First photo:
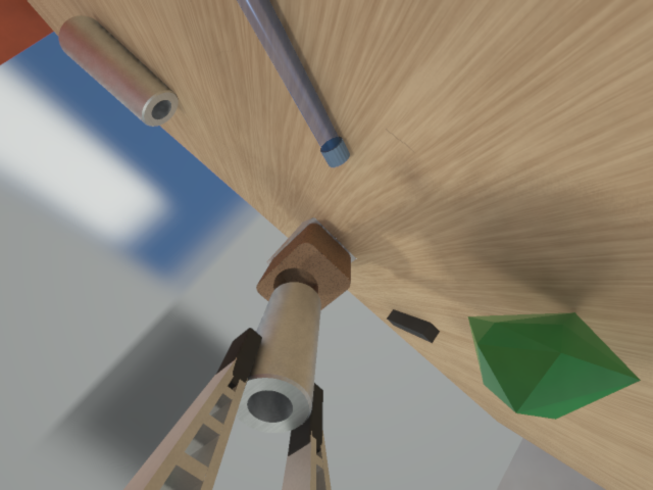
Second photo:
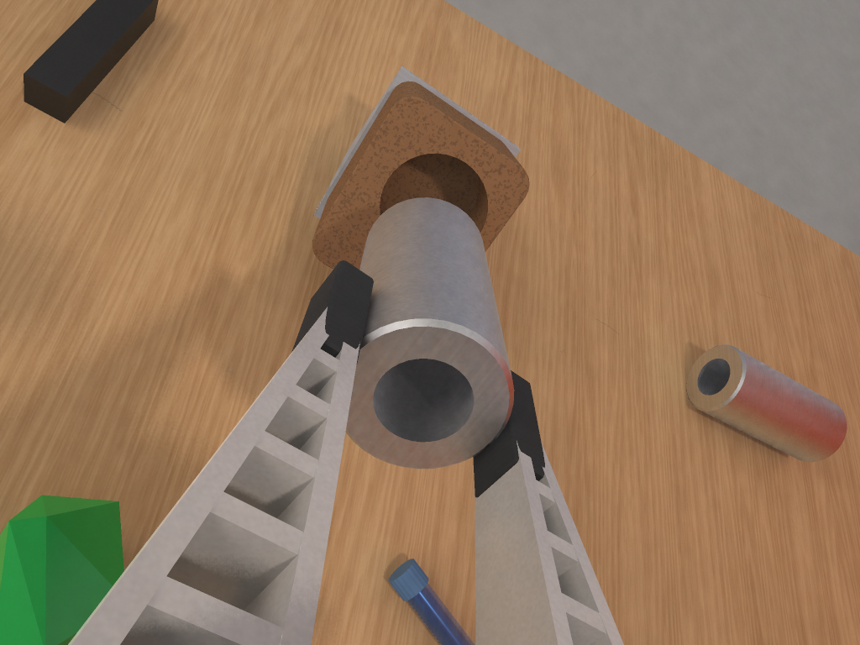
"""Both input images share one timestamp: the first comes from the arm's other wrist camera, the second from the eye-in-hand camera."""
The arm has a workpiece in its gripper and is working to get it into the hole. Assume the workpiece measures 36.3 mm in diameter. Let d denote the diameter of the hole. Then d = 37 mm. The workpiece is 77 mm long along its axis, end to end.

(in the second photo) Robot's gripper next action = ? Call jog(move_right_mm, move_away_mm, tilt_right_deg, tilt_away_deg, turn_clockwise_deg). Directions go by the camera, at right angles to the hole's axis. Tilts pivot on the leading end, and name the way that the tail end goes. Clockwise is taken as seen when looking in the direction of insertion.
jog(5.3, -5.5, 3, -2, 0)
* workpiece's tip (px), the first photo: [295, 304]
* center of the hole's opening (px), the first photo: [295, 288]
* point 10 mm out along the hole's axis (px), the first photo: [293, 295]
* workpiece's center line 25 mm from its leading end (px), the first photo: [289, 328]
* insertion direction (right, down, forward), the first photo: [0.08, -0.40, 0.92]
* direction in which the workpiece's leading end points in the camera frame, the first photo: [0.03, -0.37, 0.93]
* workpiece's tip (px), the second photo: [424, 255]
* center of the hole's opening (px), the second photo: [434, 208]
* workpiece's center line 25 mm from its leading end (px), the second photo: [424, 290]
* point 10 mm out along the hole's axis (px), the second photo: [435, 216]
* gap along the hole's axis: 29.3 mm
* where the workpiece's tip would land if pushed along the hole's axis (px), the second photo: [421, 226]
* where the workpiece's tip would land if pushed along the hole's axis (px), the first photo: [302, 282]
